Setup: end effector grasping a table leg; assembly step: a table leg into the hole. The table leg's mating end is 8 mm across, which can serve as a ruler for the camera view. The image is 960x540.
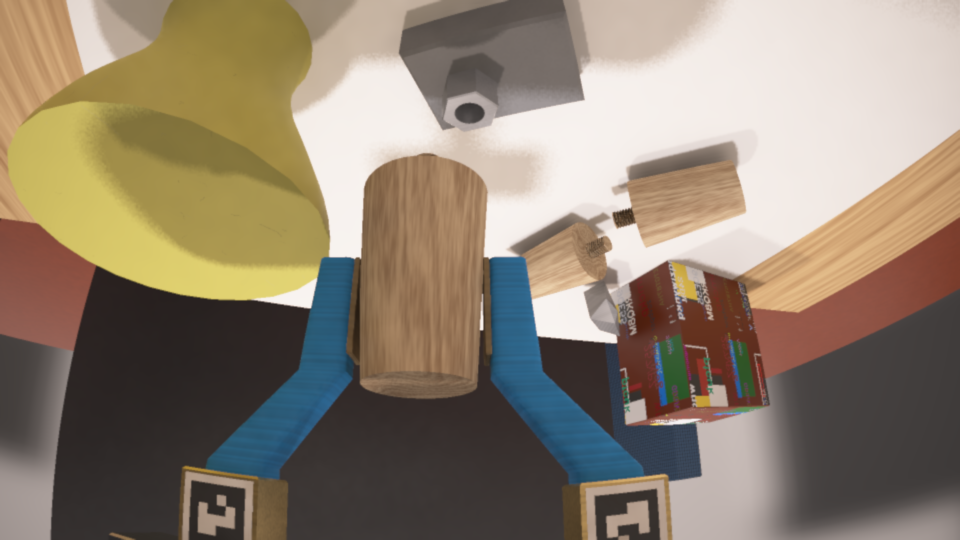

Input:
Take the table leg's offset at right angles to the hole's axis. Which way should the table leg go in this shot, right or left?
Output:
It should go right.

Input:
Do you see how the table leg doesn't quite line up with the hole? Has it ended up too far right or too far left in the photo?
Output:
It's ended up too far left.

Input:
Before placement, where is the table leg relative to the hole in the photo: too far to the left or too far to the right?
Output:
It's too far to the left.

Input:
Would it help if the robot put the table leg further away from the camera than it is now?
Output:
Yes

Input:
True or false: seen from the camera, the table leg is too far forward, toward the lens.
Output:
True
